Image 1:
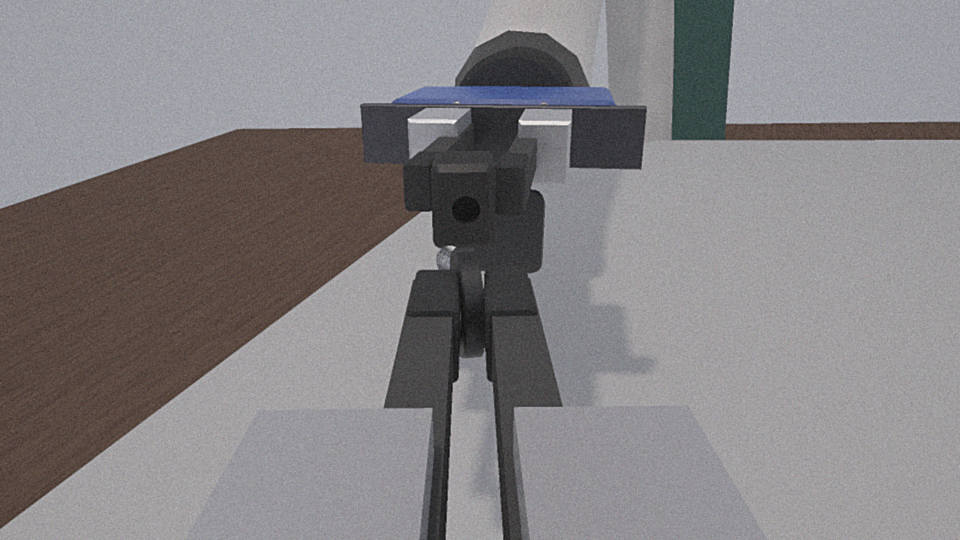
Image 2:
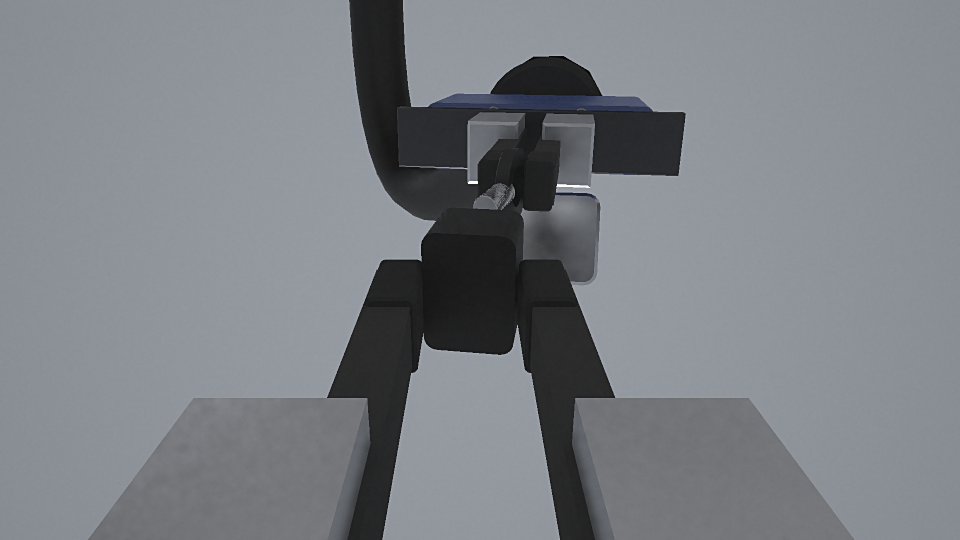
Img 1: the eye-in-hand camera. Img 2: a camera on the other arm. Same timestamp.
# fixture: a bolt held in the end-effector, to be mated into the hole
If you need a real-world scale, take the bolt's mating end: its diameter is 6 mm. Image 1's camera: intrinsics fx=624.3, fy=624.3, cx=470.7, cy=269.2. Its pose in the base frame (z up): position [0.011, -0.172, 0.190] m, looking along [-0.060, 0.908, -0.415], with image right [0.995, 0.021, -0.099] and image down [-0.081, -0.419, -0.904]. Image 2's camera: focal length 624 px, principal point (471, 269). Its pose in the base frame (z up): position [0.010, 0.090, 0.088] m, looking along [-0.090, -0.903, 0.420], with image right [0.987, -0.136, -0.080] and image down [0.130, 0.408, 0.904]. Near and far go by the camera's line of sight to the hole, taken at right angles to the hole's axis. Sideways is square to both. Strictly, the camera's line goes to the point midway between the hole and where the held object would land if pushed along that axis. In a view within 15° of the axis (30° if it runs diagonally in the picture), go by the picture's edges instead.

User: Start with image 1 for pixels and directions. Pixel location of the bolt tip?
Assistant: (449, 258)
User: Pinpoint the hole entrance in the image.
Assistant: (466, 210)
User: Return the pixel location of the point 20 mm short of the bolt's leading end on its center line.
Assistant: (463, 294)
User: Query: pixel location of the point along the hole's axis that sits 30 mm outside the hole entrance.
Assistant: (465, 251)
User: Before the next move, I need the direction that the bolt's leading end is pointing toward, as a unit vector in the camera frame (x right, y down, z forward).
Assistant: [-0.17, -0.36, 0.92]
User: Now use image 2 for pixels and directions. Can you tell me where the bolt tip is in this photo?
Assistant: (484, 208)
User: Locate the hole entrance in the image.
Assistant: (485, 259)
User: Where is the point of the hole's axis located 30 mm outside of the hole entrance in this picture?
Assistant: (502, 217)
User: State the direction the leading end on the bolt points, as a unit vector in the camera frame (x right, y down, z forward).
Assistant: [-0.32, 0.34, -0.88]
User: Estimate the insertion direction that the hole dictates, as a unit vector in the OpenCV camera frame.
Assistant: [-0.16, 0.36, -0.92]
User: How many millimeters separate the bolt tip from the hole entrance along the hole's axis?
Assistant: 24.2 mm
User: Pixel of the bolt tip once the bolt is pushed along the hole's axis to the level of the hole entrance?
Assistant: (467, 241)
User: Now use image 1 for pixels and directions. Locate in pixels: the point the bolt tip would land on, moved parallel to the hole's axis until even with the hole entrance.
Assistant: (451, 224)
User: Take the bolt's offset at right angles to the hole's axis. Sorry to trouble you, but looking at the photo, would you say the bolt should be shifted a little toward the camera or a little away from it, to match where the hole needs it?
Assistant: toward
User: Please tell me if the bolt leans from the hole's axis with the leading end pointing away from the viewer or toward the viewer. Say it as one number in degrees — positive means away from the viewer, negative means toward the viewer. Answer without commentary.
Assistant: 1
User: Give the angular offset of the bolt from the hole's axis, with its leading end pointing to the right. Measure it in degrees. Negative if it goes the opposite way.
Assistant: -9
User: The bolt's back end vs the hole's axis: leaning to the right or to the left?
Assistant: Right
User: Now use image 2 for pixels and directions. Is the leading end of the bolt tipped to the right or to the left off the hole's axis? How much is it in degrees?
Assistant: 9 degrees left
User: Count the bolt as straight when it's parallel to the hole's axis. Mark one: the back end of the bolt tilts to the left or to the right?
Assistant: right
